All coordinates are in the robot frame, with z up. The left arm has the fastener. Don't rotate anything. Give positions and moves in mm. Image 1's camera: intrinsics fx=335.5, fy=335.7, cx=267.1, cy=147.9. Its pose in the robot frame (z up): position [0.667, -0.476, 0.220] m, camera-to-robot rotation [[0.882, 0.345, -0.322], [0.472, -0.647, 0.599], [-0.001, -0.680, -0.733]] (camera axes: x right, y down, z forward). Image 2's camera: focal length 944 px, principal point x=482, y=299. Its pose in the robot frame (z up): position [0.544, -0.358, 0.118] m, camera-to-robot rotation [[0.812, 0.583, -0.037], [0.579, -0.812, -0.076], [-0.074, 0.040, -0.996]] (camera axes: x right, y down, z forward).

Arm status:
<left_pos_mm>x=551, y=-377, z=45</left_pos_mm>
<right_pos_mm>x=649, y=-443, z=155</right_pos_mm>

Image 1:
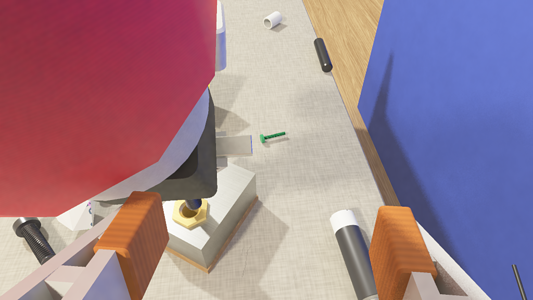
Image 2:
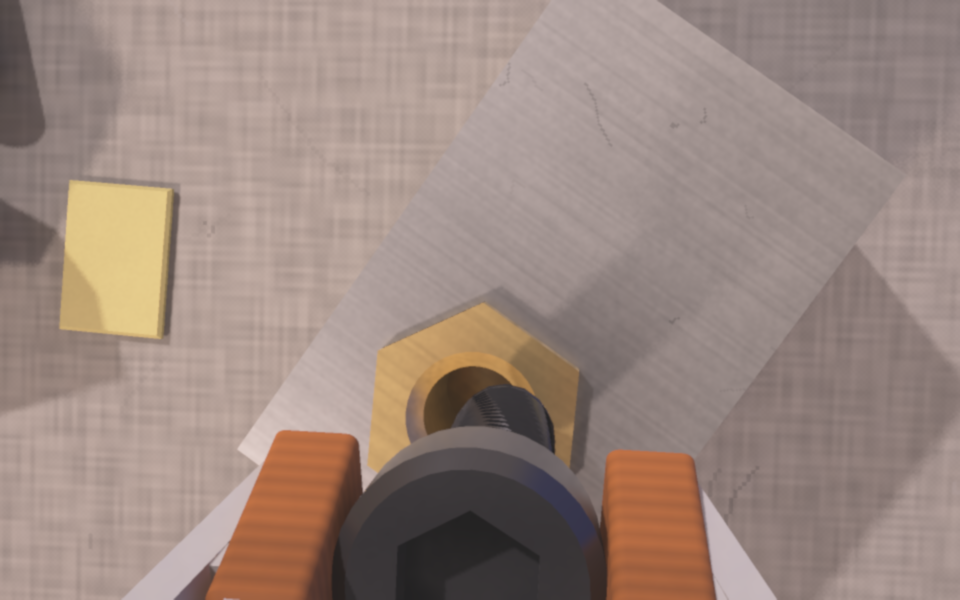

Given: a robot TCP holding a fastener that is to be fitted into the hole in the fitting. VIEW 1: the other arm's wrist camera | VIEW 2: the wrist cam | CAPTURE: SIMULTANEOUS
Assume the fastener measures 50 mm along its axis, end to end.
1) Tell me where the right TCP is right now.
x=649, y=-443, z=155
